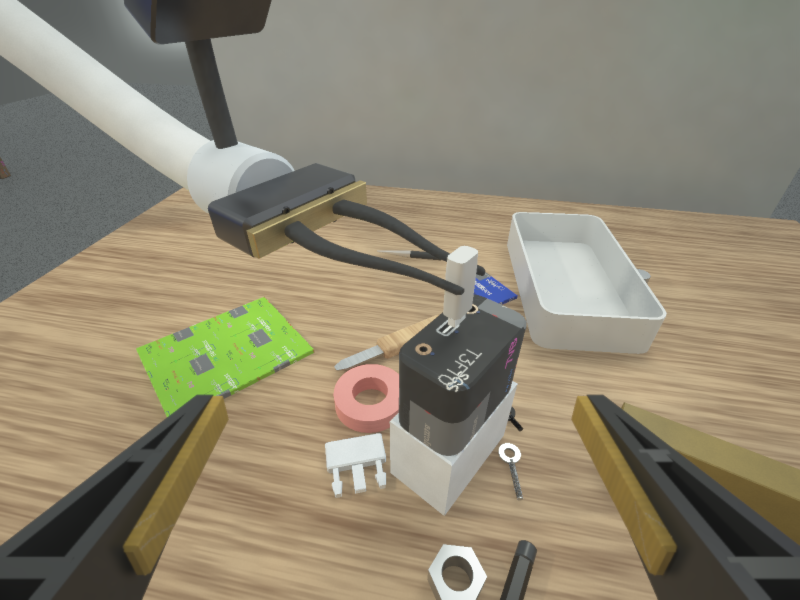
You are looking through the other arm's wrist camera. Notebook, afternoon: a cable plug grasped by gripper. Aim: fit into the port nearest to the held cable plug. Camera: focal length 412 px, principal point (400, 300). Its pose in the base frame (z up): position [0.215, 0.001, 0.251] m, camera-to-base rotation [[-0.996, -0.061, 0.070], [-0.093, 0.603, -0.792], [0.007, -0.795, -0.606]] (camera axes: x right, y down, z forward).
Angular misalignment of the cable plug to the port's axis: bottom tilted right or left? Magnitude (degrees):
0.9° right
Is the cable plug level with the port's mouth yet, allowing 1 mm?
no
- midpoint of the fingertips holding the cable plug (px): (473, 282)
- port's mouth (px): (447, 327)
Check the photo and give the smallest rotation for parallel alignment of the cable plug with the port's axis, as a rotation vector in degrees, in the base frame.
[1, -1, 0]
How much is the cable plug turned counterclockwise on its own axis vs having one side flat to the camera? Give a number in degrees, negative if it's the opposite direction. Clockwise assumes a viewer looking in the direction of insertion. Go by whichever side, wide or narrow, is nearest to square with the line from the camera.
-29.4
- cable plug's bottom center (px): (456, 321)
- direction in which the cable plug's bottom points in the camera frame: [0.01, 0.79, 0.61]
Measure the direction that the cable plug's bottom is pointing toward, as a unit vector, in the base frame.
[-0.02, -0.01, -1.00]
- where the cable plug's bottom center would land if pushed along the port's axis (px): (455, 330)
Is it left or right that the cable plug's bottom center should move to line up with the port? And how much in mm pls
4.0 mm left
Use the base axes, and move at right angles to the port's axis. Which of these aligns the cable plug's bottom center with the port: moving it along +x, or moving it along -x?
+x
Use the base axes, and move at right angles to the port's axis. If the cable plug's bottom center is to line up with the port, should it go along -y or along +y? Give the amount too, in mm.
2.2 mm -y
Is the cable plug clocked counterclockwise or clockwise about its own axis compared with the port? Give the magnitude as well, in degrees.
0.8° counterclockwise
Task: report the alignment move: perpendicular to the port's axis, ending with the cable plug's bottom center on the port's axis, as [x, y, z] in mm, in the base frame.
[3.9, -2.2, 0.0]
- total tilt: 1.2°
